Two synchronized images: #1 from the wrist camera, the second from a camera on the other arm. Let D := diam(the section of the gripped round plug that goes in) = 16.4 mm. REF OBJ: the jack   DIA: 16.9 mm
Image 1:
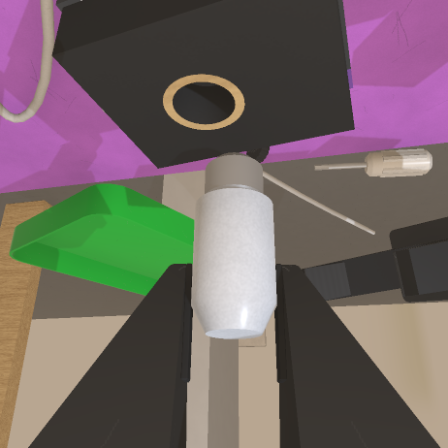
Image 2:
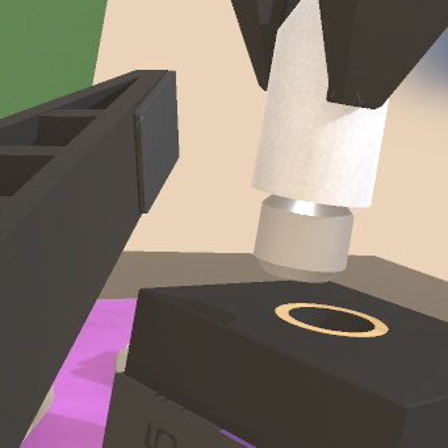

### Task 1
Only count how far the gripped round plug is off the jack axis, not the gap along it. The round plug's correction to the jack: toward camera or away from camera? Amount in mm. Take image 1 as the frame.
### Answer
Toward camera, 13.2 mm.
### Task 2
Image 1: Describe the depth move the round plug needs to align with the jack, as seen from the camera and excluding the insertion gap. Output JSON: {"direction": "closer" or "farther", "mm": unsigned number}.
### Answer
{"direction": "closer", "mm": 13.2}
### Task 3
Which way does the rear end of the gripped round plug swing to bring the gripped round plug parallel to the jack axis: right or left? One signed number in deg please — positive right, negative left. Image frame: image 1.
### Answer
0
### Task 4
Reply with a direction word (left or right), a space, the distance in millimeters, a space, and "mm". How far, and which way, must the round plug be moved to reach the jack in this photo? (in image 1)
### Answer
left 8.6 mm
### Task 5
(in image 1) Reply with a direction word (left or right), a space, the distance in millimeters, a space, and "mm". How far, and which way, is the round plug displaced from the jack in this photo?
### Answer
right 8.6 mm
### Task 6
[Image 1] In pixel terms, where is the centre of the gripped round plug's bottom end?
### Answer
[234, 163]
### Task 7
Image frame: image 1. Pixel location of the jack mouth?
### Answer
[203, 104]
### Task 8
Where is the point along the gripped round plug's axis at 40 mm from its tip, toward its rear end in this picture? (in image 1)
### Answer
[233, 300]
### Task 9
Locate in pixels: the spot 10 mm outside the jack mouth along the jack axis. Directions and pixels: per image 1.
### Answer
[202, 135]
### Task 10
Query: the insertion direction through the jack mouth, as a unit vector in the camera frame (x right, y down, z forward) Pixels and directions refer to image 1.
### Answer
[0.01, -0.92, 0.40]
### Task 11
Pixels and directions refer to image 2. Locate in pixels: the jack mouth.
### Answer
[331, 319]
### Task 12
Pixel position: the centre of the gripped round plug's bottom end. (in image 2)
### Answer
[297, 274]
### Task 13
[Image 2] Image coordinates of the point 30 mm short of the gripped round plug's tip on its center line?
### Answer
[326, 105]
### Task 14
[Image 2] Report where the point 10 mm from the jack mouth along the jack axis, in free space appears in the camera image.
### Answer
[340, 267]
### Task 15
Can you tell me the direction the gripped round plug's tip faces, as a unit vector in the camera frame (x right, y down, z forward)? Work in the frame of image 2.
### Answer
[-0.17, 0.99, -0.02]
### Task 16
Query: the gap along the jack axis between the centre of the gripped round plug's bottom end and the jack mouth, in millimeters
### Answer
10.0 mm
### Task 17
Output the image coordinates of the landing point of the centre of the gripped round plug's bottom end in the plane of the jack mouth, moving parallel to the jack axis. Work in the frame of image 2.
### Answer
[287, 331]
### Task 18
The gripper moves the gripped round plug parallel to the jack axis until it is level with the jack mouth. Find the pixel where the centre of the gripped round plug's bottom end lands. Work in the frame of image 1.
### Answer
[234, 135]
